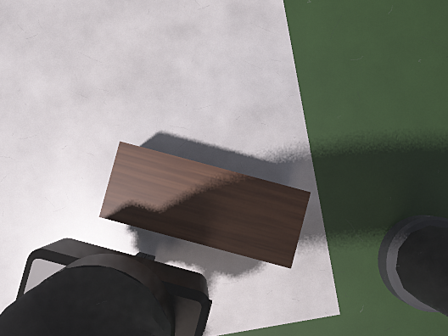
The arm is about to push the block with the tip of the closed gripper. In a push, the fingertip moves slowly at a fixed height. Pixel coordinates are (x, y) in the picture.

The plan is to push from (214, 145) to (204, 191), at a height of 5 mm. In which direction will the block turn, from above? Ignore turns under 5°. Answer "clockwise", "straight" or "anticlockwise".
straight

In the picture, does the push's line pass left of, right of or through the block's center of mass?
Through it

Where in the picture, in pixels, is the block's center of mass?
(203, 202)

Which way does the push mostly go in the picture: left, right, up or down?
down
